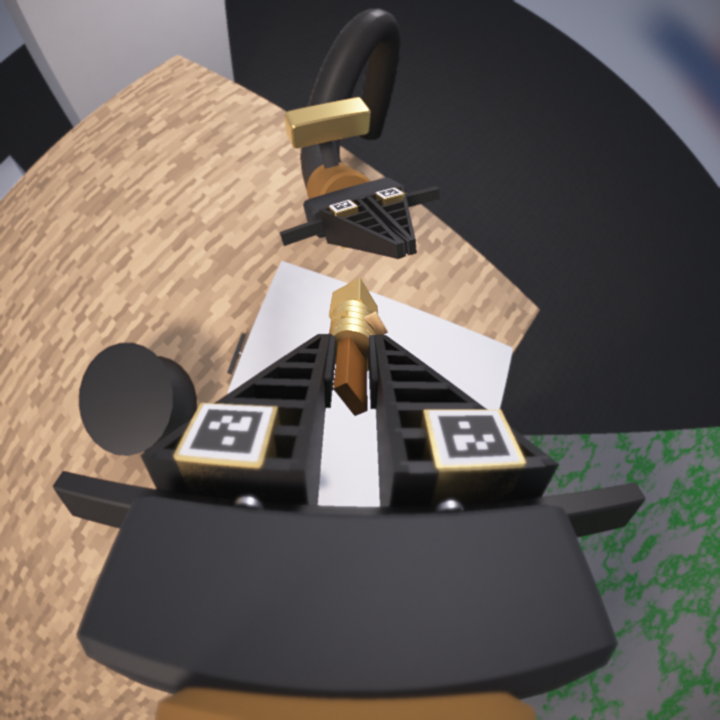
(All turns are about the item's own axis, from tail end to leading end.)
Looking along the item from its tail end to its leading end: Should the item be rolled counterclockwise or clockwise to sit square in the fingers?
clockwise
